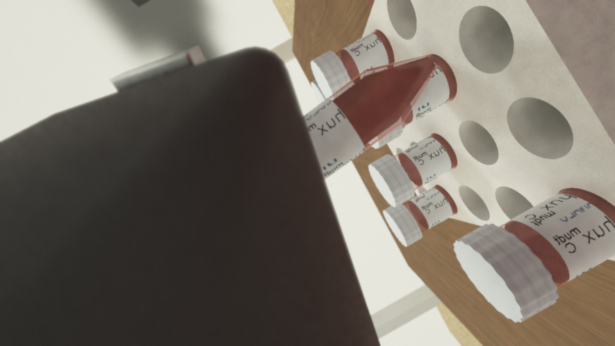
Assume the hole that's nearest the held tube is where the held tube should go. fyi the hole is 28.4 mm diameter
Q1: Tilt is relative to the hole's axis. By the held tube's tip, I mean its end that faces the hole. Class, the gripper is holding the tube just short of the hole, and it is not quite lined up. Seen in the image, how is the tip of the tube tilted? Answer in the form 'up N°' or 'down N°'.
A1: up 7°
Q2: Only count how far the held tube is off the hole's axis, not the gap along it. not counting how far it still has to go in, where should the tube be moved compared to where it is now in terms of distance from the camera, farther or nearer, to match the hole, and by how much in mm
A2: nearer, 1.8 mm
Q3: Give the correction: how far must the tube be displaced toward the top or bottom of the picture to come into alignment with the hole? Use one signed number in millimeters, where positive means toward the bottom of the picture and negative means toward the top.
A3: +3.4 mm
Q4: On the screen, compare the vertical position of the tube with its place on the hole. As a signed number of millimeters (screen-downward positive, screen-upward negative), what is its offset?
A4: -3.4 mm
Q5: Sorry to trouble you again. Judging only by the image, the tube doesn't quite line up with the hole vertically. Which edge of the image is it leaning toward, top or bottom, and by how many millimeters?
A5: Top, 3.4 mm
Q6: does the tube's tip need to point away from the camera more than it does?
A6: yes
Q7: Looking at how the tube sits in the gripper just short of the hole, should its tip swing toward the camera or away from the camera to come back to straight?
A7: Its tip should swing 4° away from the camera.
